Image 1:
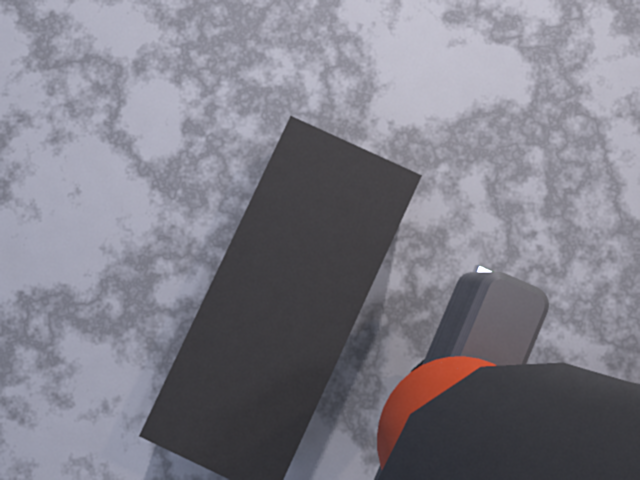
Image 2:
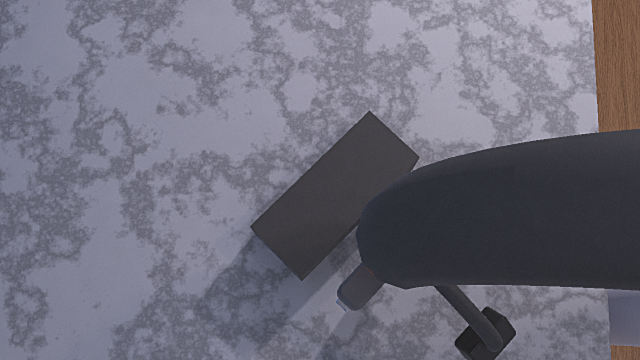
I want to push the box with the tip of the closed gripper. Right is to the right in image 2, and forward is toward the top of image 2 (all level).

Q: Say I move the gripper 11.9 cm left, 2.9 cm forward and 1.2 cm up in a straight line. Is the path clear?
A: No.
